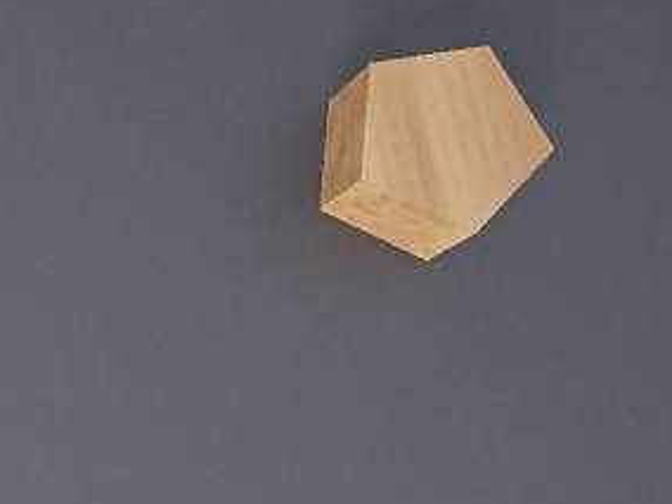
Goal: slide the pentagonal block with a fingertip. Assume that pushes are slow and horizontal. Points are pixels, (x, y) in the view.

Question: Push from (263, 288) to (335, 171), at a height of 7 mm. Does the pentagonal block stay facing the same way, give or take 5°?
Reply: No
